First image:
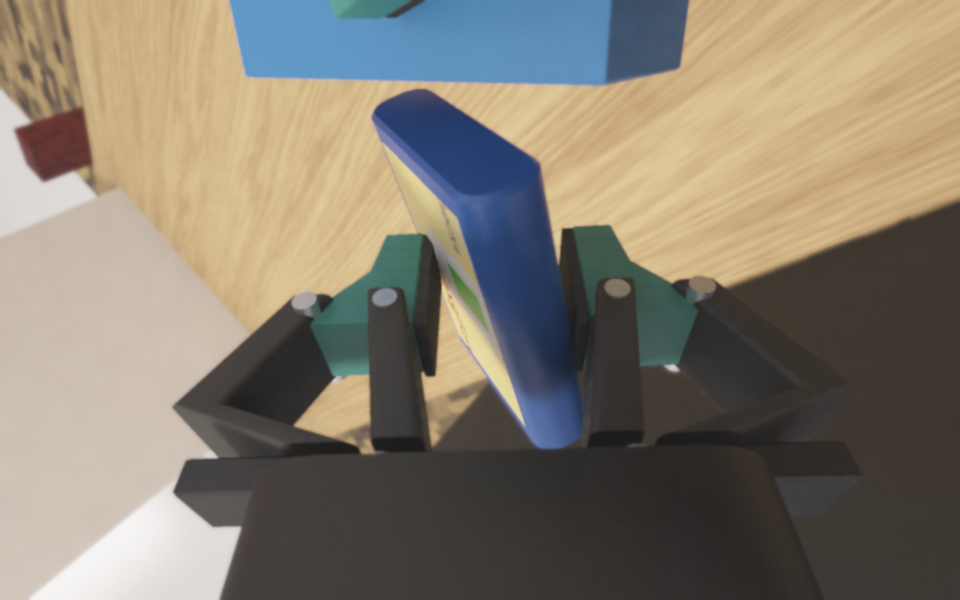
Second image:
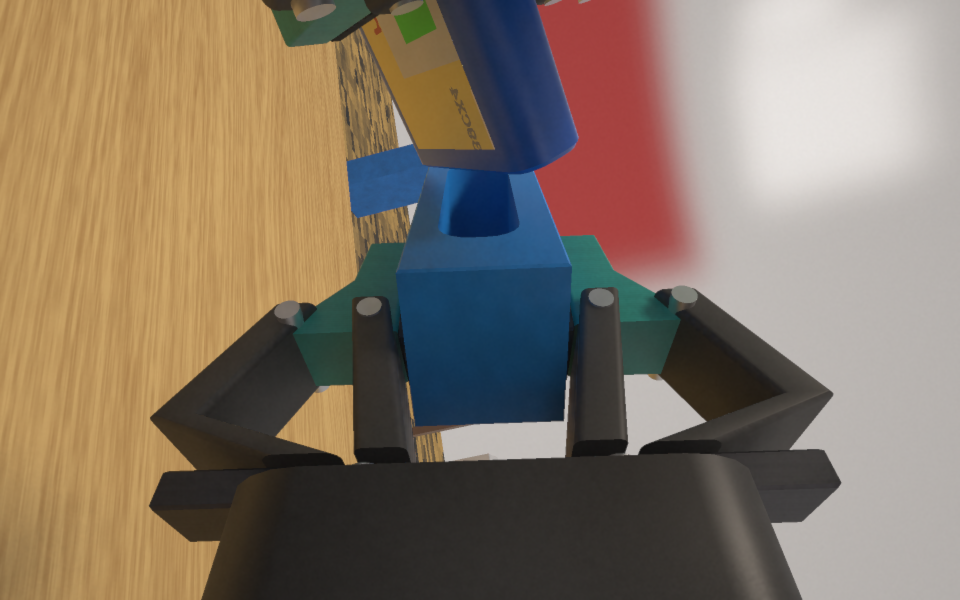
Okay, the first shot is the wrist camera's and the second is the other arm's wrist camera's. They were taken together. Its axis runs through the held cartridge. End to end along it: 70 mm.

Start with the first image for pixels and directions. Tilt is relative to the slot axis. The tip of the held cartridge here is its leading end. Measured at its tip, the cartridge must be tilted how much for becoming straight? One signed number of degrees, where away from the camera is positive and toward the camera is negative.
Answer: +16°
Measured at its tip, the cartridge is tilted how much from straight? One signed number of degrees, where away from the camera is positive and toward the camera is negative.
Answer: -16°
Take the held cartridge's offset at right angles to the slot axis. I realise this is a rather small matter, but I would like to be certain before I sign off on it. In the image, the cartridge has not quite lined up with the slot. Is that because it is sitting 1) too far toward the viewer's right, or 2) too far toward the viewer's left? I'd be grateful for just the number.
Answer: 1
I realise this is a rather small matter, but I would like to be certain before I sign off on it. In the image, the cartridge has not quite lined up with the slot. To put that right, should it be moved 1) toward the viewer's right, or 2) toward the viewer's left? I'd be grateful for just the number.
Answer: 2
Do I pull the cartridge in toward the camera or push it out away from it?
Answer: Push it out away from the camera, 4.6 mm.
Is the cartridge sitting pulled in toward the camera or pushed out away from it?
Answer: Pulled in toward the camera, 4.6 mm.
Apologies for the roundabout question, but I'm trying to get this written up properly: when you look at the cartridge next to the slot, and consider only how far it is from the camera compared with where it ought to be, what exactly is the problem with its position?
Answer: It's too close to the camera
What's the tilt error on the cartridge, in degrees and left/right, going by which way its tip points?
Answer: 13° left
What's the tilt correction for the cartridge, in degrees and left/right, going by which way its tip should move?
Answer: 13° right
